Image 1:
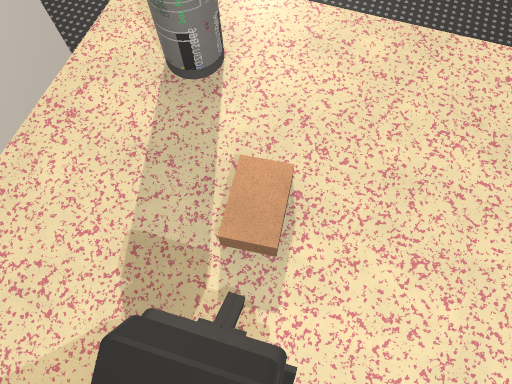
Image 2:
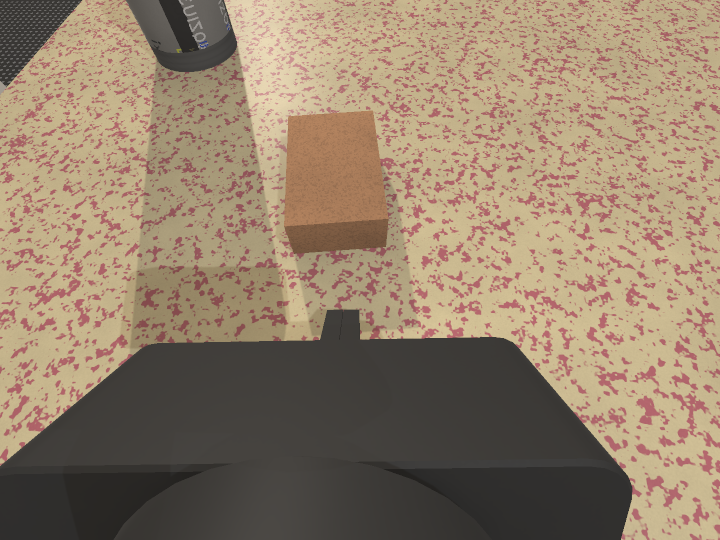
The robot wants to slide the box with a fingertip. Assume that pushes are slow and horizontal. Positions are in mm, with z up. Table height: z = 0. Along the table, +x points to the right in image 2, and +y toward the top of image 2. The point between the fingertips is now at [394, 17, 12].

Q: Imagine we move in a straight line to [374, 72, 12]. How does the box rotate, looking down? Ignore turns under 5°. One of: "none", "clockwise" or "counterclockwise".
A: clockwise

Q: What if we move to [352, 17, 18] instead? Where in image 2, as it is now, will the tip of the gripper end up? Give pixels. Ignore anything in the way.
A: [250, 313]
